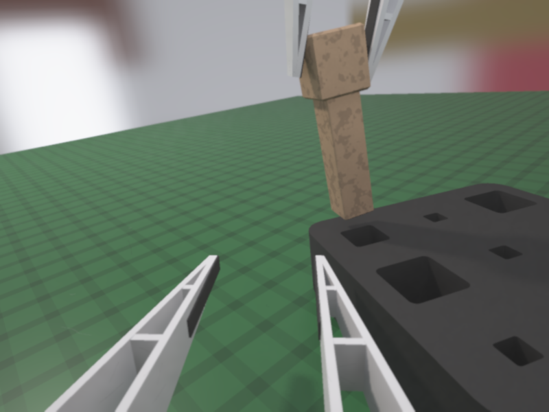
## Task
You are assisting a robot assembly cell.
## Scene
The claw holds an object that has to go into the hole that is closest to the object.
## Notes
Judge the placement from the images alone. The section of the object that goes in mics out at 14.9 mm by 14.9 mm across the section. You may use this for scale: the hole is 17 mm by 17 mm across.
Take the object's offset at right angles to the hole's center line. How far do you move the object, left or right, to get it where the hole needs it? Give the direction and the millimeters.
5.2 mm right

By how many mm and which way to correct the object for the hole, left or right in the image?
5.2 mm right

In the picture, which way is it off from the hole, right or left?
left

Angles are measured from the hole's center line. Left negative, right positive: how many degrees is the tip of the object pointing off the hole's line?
6°

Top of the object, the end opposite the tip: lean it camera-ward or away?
Away

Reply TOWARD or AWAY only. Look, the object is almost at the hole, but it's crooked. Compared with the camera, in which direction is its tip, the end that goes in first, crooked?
AWAY

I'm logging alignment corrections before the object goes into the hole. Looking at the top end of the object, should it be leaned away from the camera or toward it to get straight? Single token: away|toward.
away

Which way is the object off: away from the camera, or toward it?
away

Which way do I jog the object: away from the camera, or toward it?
toward
